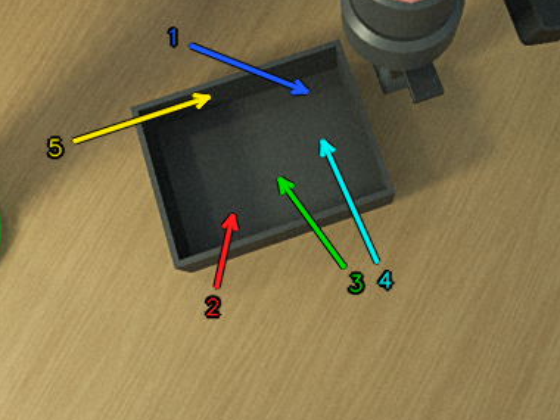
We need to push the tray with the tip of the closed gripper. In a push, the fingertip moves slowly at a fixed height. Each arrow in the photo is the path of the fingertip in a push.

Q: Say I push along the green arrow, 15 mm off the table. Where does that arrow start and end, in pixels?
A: From (343, 266) to (280, 179)

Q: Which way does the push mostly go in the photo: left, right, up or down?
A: up

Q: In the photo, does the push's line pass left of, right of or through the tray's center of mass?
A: Through it

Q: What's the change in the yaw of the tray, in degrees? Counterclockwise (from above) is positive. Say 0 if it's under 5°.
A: 0
